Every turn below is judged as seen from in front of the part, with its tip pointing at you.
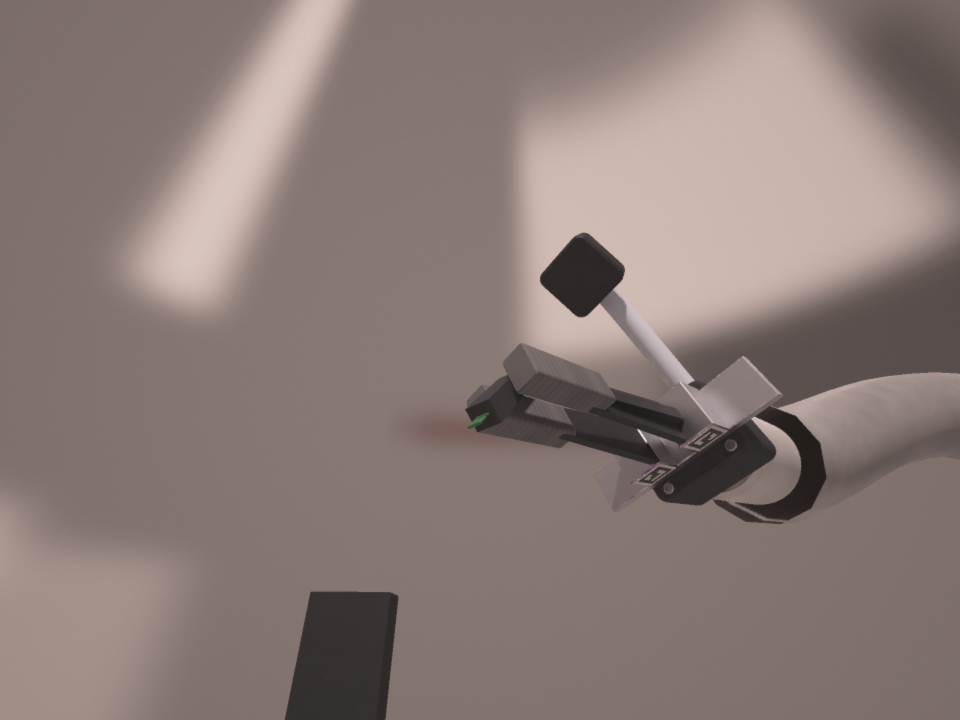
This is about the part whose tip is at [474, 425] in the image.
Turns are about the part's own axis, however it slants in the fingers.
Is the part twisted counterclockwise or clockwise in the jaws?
Clockwise

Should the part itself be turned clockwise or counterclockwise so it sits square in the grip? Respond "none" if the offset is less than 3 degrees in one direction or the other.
Counterclockwise
